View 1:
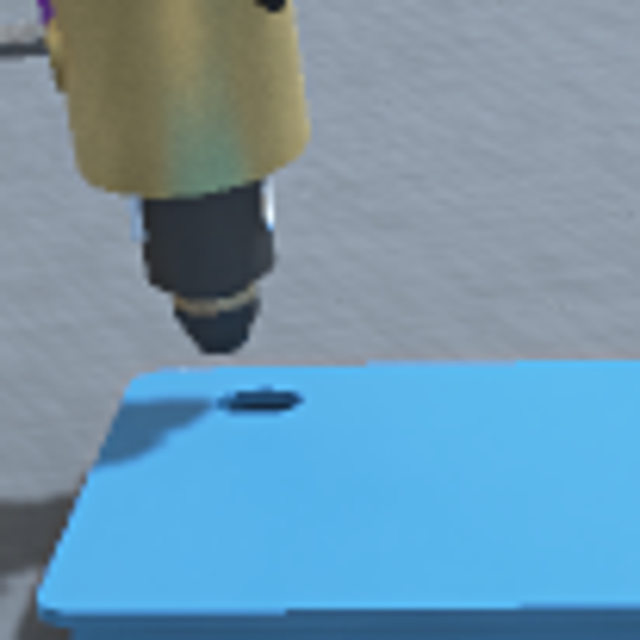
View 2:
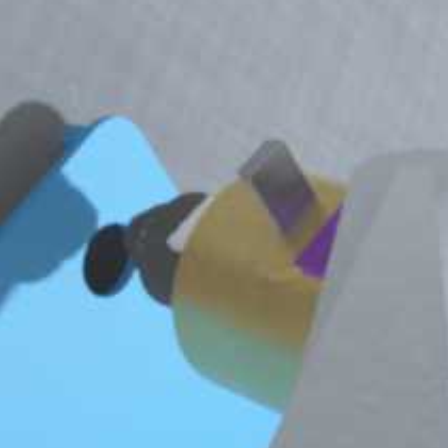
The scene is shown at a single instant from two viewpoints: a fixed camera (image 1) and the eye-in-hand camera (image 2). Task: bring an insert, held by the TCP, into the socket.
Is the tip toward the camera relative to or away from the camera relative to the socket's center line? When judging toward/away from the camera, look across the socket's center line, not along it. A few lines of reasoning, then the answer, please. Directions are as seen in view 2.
View 2: tip at [141, 233], socket at [110, 259]
View 1: tip at [222, 344], socket at [259, 402]
Let g be the gap along the axis, d the offset away from view 2's camera, and s the offset downward in view 2
s ≈ -3.9 mm
In view 2 it looks 2.8 mm out along the axis: 0.72 g + 0.69 d + 0.01 s = 2.8
In view 1 it looks -3.6 mm across the axis (right is positive): 0.88 d + 0.47 s = -3.6
Solving: g = 5.9 mm, d = -2.0 mm
Answer: Toward
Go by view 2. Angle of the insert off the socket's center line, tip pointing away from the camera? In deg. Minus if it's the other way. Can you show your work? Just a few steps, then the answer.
Tip at [141, 233]
20 mm back along its center line: [246, 270]
If it were straight, that would be at [270, 254]
The difference has a component of 16.9 px toward the camera
At about 5.3 px/mm, that's 16.9 / 5.3 = 3.2 mm
Its tail end leans asin(3.2 / 20) = 9° that way, so its tip points away from the camera
Answer: 9
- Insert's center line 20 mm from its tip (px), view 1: [196, 173]
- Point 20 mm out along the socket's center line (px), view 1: [250, 220]
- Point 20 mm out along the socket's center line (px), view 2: [233, 282]
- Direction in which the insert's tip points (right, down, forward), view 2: [-0.77, -0.10, 0.63]
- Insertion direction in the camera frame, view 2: [-0.88, -0.03, 0.48]
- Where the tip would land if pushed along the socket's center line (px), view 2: [106, 227]
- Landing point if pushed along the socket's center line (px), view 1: [225, 397]
